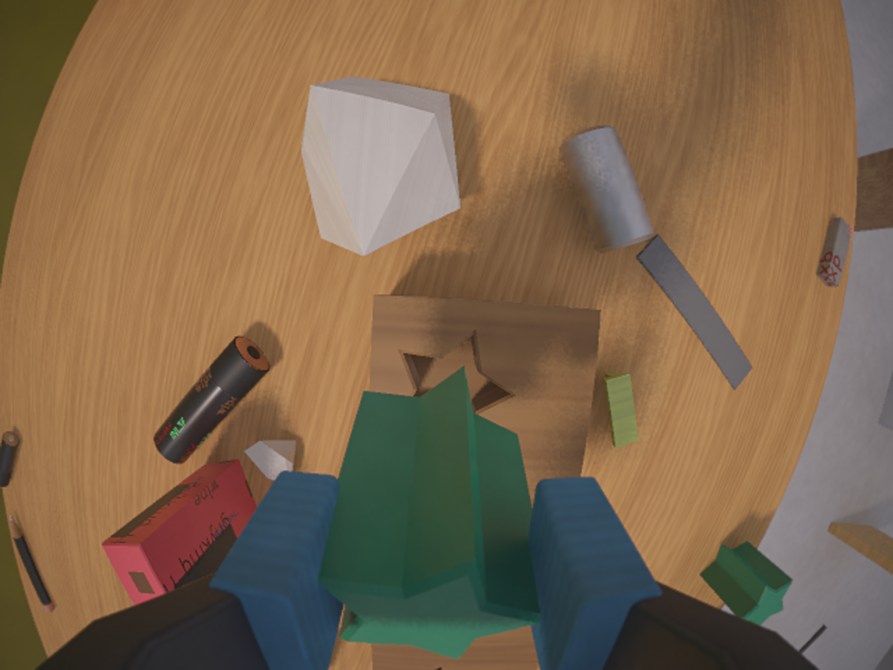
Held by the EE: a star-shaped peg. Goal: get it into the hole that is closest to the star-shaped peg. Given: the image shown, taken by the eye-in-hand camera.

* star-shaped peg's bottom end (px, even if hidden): [434, 429]
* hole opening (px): [450, 391]
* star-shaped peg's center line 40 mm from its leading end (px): [428, 575]
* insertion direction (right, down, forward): [-0.01, -0.09, 1.00]
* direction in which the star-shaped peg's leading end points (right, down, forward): [0.01, -0.45, 0.89]
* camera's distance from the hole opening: 14.1 cm
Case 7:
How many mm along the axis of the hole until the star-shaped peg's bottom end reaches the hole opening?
Unclear from nearly end-on: about 33 to 49 mm. A side view would settle it.
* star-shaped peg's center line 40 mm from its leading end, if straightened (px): [431, 511]
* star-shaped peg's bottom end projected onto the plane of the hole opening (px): [436, 391]
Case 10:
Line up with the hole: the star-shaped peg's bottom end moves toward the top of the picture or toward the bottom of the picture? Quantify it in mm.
0 mm
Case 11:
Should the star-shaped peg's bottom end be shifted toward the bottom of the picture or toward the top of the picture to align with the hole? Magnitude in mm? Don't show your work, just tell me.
0 mm
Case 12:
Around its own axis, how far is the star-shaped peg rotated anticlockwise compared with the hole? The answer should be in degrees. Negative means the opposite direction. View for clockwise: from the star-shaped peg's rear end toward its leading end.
+2
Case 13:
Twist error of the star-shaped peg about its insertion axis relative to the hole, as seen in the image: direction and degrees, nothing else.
counterclockwise 2°
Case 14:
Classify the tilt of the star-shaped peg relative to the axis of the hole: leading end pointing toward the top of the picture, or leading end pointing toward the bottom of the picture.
up
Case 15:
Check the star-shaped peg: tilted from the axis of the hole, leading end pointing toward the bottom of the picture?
no
